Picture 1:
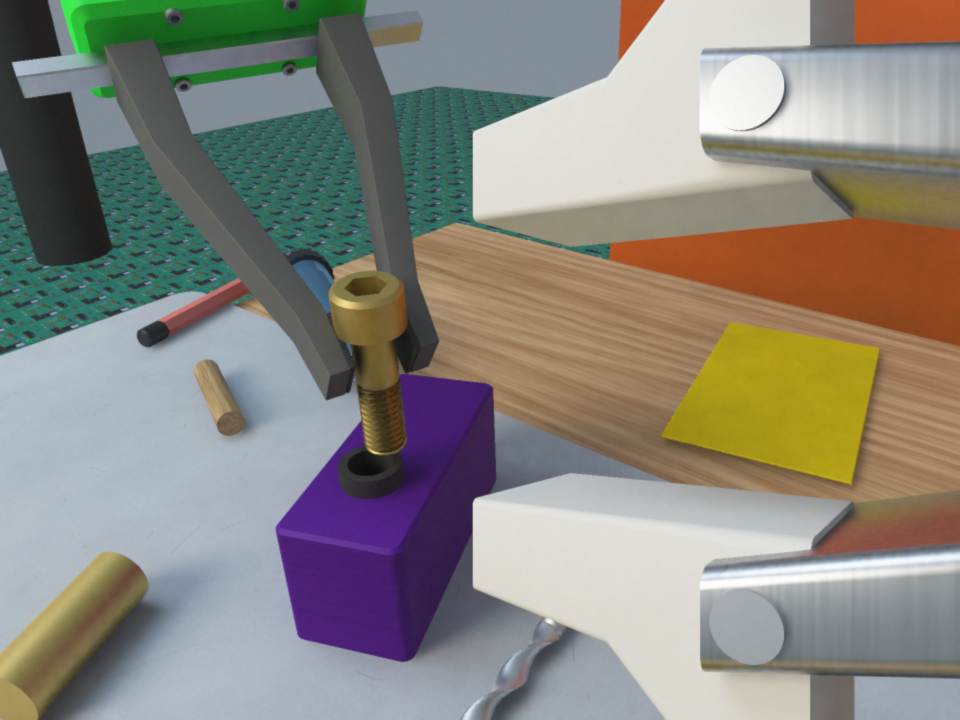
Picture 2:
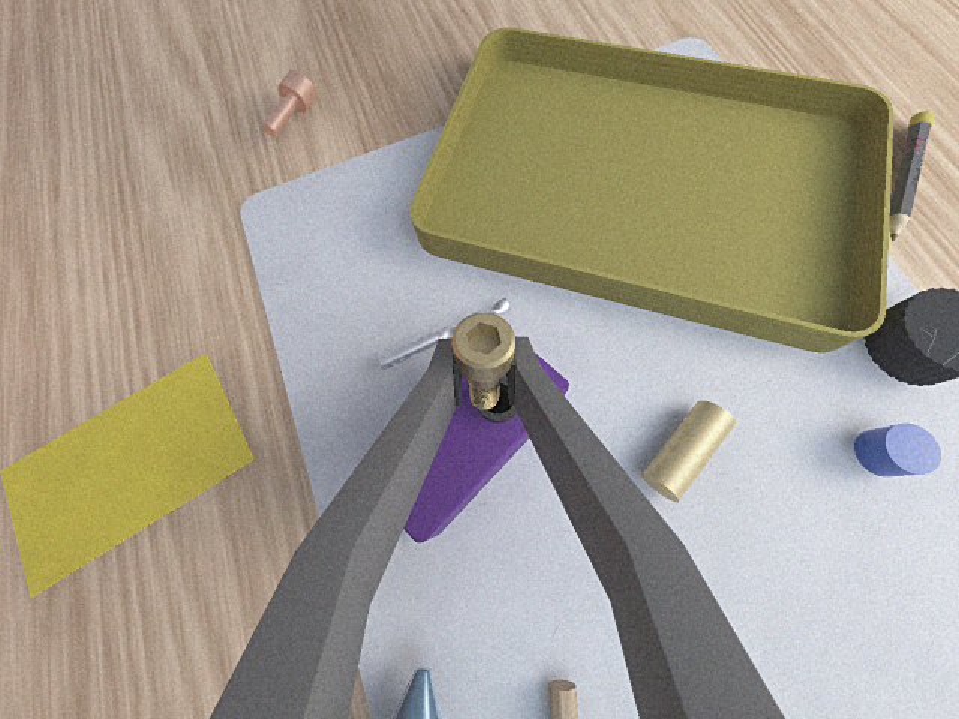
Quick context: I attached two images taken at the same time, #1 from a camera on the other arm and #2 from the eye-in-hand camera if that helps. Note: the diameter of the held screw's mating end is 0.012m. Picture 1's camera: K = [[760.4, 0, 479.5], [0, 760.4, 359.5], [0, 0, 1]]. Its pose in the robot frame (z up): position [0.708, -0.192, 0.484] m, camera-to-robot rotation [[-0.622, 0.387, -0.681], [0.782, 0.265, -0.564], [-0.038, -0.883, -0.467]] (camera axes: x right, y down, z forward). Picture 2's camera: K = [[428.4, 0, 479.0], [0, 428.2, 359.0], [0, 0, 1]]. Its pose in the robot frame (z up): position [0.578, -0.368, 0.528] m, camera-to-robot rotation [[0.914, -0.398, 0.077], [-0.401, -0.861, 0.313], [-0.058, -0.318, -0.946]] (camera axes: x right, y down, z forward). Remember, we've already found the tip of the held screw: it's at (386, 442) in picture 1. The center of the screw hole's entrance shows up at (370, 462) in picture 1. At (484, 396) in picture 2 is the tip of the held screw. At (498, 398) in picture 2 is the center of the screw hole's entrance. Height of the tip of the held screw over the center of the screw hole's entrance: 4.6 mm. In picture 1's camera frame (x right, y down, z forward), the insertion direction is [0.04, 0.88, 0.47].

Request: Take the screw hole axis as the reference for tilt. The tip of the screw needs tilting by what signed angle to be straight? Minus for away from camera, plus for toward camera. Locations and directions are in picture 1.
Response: +6.3°
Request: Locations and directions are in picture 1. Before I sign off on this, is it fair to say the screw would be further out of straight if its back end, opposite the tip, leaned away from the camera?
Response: No
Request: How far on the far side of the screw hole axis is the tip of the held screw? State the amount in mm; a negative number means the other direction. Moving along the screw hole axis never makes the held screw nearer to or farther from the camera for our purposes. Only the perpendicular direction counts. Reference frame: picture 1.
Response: 2
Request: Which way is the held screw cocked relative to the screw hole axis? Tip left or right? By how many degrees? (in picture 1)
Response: Right, 0.7 deg
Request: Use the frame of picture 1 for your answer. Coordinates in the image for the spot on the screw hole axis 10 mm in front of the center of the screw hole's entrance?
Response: (366, 432)
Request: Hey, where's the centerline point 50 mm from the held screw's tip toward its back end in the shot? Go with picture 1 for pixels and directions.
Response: (366, 286)
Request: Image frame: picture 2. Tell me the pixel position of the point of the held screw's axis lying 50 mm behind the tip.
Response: (483, 338)
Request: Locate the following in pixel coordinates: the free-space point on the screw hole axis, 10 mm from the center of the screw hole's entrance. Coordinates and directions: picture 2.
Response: (497, 392)
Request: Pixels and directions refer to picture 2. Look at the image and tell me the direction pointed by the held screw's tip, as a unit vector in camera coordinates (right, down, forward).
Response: [0.01, 0.41, 0.91]
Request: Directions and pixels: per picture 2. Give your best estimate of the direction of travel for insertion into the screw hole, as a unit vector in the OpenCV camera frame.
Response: [0.06, 0.32, 0.95]
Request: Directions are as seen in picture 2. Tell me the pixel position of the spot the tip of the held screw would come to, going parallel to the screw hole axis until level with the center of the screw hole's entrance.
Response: (484, 399)
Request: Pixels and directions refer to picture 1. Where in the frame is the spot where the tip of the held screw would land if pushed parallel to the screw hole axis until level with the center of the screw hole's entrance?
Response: (387, 456)
